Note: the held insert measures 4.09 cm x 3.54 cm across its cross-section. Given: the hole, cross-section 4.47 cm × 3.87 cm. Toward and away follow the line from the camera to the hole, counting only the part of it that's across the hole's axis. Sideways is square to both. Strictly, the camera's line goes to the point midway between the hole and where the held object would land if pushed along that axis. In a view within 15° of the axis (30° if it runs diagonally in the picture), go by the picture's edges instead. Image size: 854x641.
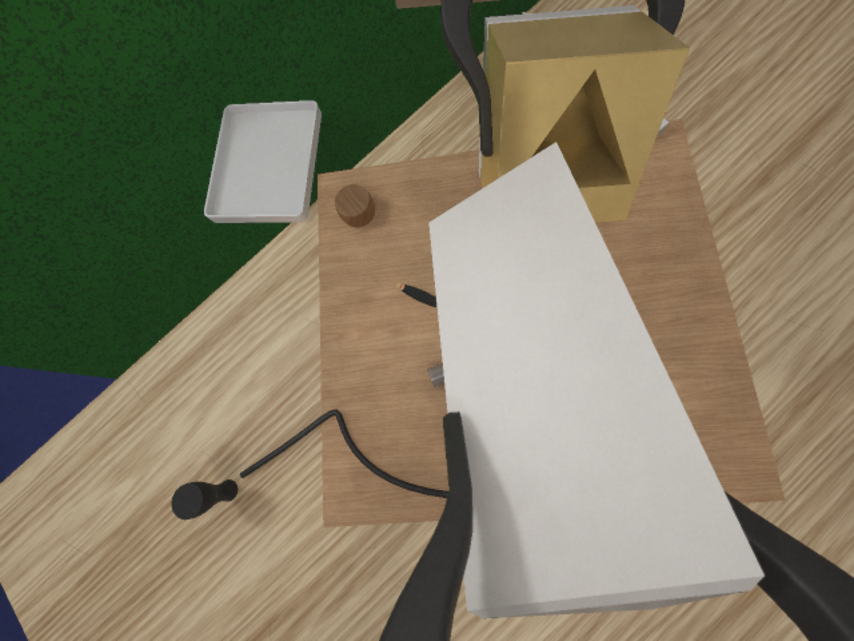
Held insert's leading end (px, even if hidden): (506, 209)
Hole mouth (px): (575, 154)
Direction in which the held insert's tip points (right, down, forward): [-0.06, -0.79, 0.61]
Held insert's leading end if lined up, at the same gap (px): (598, 196)
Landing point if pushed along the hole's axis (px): (494, 167)
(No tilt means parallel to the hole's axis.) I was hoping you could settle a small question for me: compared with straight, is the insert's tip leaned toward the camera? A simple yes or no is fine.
Yes
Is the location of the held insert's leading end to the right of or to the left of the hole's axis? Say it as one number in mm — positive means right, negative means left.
-24.9
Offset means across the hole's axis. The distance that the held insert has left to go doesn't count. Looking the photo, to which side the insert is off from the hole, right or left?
Left
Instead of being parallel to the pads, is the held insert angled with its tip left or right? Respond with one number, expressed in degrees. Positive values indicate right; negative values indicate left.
0
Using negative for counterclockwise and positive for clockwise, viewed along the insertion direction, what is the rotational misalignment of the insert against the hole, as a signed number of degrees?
+27°
